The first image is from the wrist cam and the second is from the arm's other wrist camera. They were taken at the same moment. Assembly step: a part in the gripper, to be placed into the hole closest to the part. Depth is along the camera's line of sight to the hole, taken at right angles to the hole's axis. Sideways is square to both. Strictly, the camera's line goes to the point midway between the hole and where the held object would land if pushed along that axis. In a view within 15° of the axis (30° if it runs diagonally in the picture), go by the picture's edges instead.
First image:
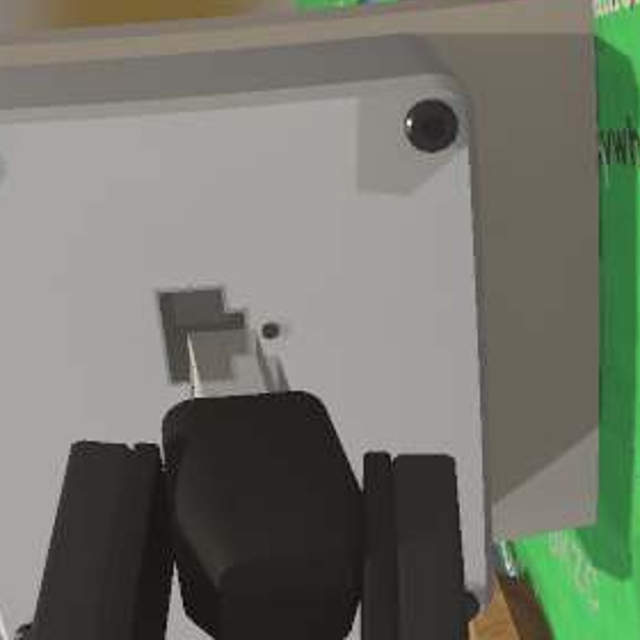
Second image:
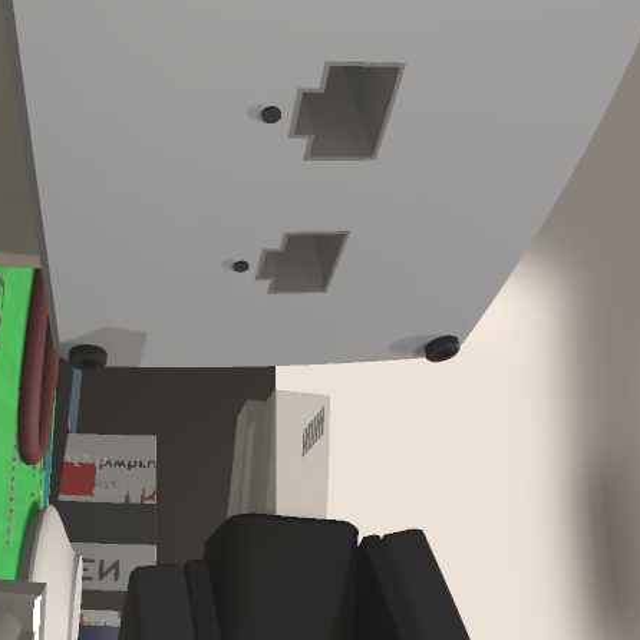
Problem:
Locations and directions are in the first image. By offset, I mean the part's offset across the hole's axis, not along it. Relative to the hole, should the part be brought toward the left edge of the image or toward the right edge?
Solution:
It should be brought toward the left edge.
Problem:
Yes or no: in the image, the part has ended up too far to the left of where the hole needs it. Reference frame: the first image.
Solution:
No
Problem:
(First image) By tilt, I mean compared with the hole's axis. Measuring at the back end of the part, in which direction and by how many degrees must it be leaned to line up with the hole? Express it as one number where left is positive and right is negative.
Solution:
+7°
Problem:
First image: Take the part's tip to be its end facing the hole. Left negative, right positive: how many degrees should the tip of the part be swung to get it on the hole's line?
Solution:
7°
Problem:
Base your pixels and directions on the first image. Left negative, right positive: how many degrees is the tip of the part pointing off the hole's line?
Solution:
-7°
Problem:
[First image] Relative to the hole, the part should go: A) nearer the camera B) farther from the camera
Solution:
B
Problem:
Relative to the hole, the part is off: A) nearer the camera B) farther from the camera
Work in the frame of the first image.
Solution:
A
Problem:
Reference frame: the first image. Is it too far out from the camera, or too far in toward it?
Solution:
Too far in toward the camera, 5.2 mm.
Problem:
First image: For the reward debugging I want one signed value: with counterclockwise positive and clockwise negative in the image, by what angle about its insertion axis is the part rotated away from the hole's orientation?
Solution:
-5°
